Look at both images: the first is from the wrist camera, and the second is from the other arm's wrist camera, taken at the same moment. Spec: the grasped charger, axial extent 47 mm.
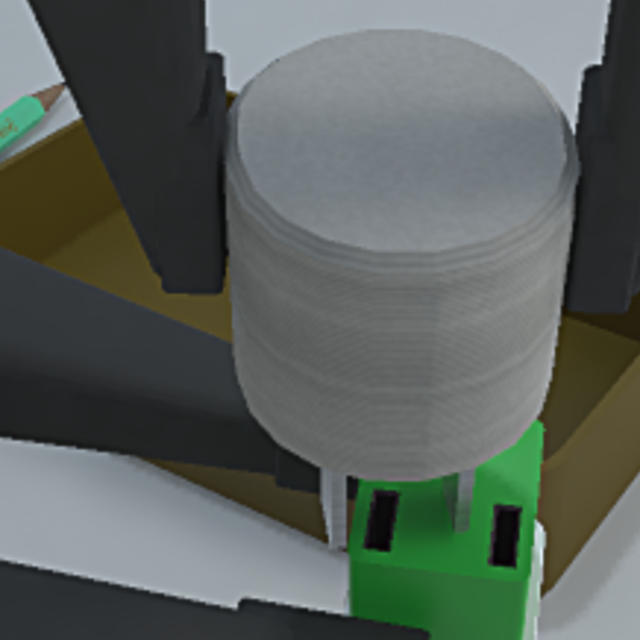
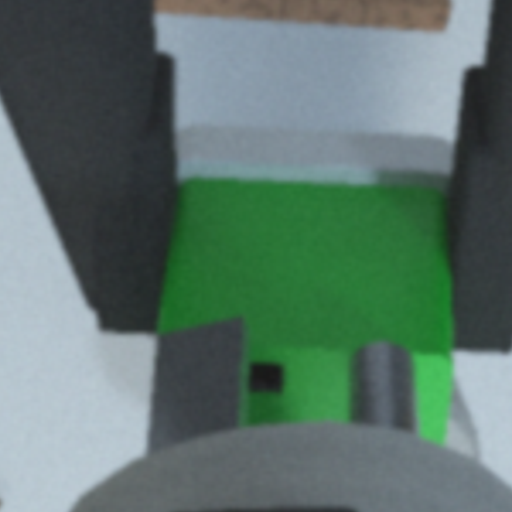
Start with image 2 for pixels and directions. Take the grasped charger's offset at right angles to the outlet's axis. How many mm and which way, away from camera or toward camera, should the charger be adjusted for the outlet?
7 mm away from the camera.
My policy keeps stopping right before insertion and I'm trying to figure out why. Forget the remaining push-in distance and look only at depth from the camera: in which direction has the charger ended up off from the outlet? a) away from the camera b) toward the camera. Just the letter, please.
b
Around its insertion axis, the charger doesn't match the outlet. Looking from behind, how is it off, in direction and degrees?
Counter-clockwise by 18°
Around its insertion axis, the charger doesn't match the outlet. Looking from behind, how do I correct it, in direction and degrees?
Clockwise by 18°
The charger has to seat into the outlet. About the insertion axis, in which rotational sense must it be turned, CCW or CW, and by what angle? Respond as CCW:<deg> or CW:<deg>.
CW:18
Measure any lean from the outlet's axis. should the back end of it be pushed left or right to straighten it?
left
